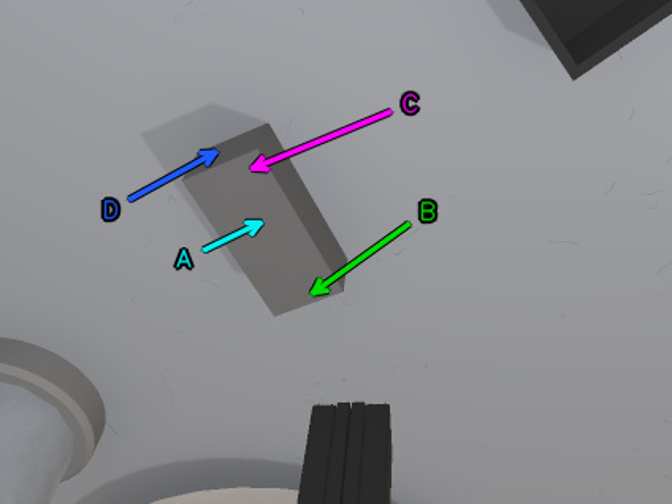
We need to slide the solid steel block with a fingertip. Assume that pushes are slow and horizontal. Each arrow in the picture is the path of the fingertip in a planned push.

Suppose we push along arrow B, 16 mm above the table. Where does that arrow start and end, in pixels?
From [408, 224] to [313, 292]

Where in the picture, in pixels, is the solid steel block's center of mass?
[271, 223]

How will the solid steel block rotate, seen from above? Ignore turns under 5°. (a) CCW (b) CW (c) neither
b
